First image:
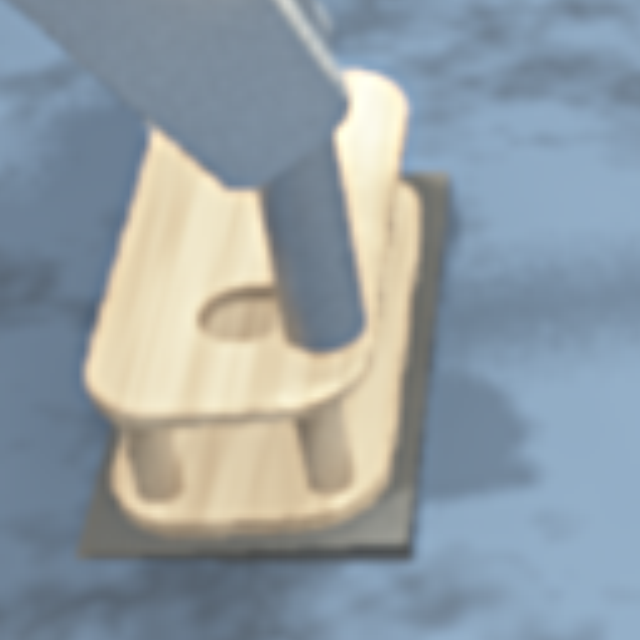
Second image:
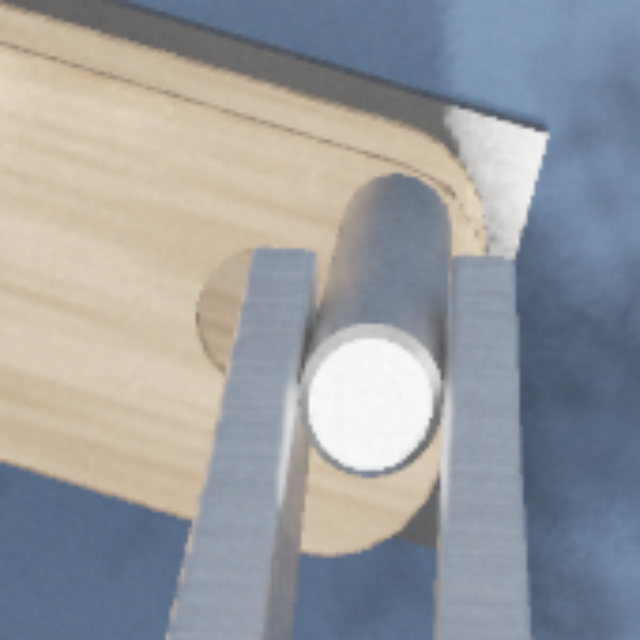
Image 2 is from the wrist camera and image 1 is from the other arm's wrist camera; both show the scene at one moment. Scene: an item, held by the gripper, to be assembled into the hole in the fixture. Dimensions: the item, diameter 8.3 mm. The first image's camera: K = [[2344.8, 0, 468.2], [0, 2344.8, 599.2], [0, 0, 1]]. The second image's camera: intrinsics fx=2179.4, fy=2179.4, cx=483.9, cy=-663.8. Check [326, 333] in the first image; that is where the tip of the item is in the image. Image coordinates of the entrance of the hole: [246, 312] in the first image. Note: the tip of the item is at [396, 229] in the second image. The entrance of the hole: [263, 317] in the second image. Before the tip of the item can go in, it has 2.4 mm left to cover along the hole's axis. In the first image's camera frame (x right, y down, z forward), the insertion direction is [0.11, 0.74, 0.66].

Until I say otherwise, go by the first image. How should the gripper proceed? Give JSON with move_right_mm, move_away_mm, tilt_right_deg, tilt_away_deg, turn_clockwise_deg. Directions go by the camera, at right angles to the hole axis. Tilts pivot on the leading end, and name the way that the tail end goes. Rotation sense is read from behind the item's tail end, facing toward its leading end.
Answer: {"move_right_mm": -7.4, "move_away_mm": 9.6, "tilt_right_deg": 0, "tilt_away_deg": 0, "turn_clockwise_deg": 0}
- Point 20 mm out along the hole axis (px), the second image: [234, 406]
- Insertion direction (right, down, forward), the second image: [0.00, 0.15, 0.99]
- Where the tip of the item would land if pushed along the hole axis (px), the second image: [397, 221]
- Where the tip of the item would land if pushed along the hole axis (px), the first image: [330, 353]
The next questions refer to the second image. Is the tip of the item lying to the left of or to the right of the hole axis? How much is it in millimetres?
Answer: 10 mm right
